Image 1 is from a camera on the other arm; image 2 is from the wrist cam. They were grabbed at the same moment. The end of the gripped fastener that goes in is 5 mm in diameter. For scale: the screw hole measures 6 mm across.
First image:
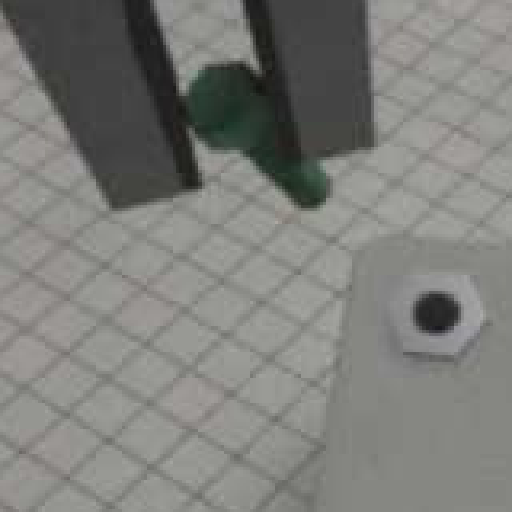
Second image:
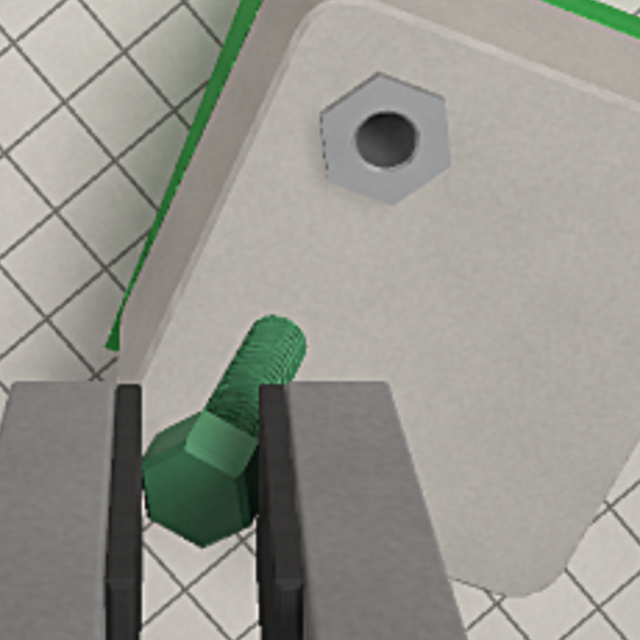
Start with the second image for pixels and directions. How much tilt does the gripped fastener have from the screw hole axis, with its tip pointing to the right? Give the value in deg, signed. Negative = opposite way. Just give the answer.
+18.2

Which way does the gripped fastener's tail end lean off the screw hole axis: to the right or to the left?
left

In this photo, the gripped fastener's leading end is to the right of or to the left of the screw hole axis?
left

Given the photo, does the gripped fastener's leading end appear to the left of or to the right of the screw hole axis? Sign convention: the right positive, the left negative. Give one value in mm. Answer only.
-12.3
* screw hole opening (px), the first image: (436, 312)
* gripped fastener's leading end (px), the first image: (312, 191)
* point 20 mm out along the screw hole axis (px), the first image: (427, 236)
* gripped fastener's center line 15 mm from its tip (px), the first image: (251, 129)
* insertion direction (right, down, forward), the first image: [0.03, 0.41, 0.91]
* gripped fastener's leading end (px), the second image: (278, 340)
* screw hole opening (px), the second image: (386, 141)
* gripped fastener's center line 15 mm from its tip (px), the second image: (223, 442)
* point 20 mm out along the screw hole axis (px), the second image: (409, 235)
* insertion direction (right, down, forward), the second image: [0.00, -0.36, 0.93]
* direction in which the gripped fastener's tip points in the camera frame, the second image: [0.32, -0.35, 0.88]
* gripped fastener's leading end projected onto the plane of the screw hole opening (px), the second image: (259, 148)
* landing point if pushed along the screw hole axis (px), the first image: (346, 340)
